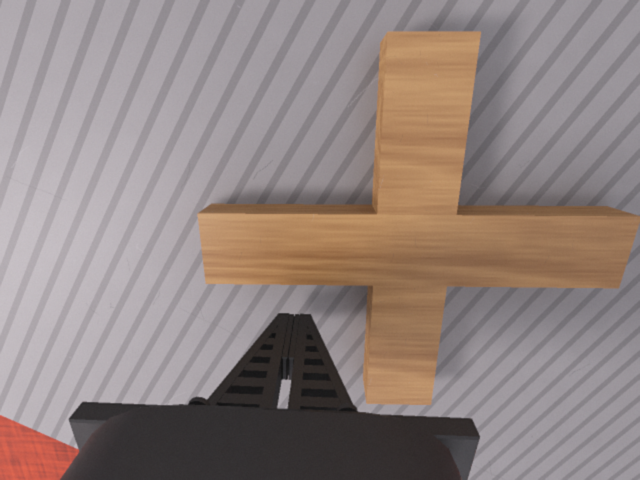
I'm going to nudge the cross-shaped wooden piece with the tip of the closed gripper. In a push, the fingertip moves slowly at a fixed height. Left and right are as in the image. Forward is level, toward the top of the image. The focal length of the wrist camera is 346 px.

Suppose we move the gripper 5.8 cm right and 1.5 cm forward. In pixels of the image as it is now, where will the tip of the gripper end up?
(445, 292)

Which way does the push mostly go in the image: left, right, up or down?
right

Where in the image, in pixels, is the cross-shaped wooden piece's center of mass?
(408, 244)

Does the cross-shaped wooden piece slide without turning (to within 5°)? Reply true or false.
false

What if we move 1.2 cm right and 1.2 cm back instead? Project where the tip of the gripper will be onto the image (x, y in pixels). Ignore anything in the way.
(325, 349)
